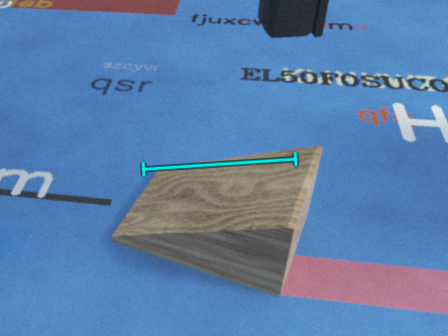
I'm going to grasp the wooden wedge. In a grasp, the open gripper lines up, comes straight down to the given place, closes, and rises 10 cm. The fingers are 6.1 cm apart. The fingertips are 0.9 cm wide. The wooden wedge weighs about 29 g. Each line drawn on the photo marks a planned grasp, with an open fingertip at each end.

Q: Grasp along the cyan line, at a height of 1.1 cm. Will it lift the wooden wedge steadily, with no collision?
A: No
